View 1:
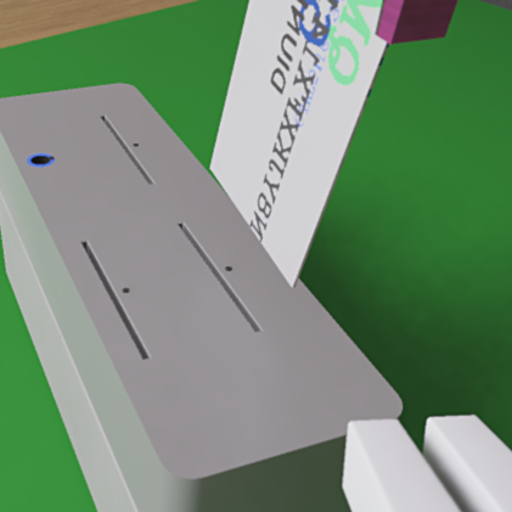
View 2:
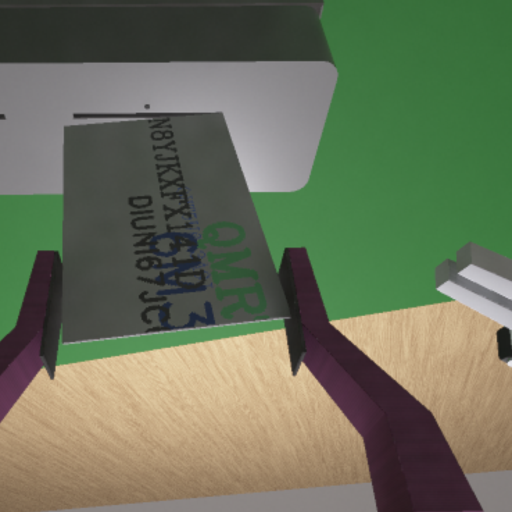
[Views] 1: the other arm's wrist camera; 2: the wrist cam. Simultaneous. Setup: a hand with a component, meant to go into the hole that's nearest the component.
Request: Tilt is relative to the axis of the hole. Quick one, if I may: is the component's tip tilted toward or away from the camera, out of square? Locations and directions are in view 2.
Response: Away
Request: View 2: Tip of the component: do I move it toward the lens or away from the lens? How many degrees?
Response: Toward the lens, 5.1°
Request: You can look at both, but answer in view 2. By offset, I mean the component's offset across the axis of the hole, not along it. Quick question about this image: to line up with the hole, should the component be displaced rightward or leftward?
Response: It should be displaced rightward.
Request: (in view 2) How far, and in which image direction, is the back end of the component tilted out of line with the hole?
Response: 6.5° to the right
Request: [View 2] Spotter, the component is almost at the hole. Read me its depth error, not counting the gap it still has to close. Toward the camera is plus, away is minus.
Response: +9.1 mm
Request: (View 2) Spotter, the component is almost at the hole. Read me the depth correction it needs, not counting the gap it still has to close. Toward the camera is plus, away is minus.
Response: -9.1 mm
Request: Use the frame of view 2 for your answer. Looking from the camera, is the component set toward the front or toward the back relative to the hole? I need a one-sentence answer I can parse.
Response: It is set toward the front.
